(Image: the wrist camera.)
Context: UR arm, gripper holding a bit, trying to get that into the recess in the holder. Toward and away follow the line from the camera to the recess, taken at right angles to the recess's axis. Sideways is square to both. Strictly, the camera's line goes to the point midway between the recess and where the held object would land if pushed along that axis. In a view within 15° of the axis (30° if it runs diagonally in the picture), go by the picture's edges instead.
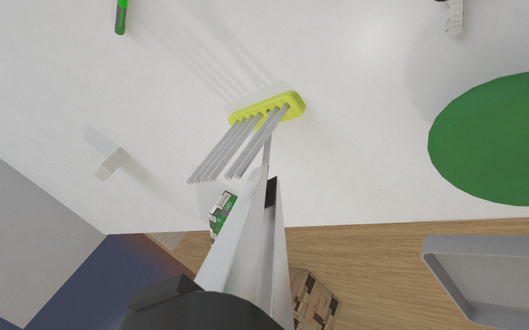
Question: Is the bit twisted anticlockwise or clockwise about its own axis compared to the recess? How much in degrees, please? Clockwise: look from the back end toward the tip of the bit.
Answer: Hard to tell from this view: probably between 28.0 degrees clockwise and 26.0 degrees anticlockwise. I'd look again from closer, or from another side.
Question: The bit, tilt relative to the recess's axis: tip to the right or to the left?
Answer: left
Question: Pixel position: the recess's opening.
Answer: x=268, y=111
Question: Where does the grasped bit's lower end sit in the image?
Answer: x=270, y=112
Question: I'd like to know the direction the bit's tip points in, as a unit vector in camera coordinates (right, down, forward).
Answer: [0.09, -0.81, 0.58]
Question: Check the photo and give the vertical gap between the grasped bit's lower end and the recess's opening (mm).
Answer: 1.0 mm
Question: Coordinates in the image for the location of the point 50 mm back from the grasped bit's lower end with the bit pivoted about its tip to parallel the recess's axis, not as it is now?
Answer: x=239, y=155
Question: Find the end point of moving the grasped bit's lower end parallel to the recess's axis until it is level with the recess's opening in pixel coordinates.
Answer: x=271, y=111
